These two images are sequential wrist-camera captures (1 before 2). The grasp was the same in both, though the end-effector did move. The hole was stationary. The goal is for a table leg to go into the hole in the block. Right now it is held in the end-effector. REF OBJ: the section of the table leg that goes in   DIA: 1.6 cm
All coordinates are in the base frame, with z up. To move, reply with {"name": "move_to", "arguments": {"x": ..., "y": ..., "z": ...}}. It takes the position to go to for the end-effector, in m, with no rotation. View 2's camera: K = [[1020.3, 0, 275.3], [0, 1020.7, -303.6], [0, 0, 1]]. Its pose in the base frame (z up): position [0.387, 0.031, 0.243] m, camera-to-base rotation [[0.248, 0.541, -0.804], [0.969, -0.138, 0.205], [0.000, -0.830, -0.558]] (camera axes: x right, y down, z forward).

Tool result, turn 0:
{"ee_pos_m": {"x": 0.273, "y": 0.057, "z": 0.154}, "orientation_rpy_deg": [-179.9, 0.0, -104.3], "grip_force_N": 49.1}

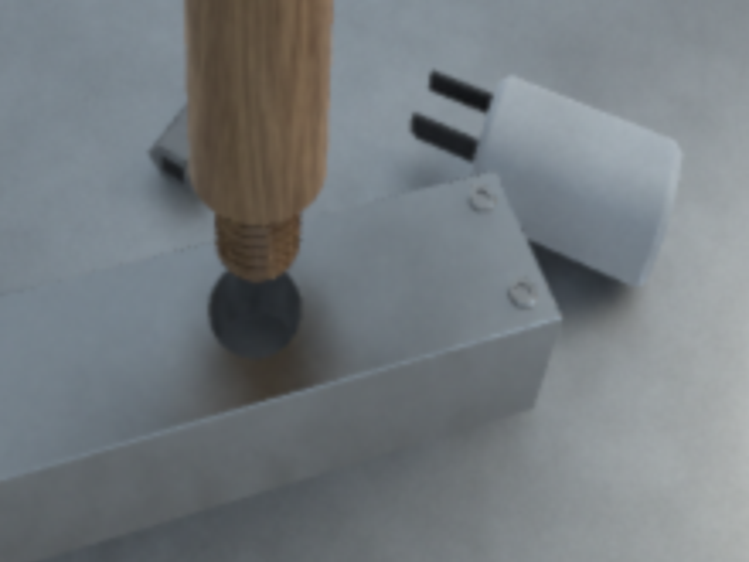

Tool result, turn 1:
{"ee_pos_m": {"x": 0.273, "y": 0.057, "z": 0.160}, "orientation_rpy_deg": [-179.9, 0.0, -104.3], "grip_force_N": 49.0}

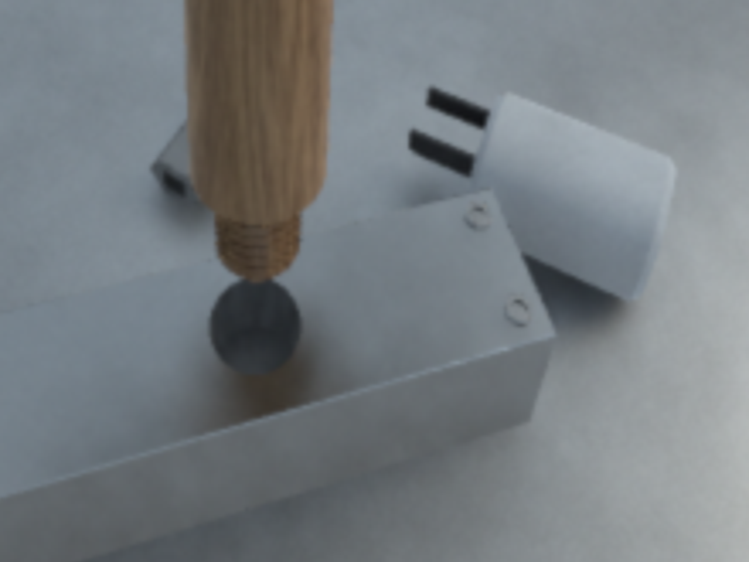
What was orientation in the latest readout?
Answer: [-179.9, 0.0, -104.3]
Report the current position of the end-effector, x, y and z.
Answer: {"x": 0.273, "y": 0.057, "z": 0.160}
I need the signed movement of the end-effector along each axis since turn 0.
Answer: {"x": 0.000, "y": 0.000, "z": 0.006}
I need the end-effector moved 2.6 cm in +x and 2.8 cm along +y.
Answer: {"name": "move_to", "arguments": {"x": 0.299, "y": 0.085, "z": 0.160}}
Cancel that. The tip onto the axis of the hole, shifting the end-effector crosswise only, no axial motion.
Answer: {"name": "move_to", "arguments": {"x": 0.279, "y": 0.055, "z": 0.160}}
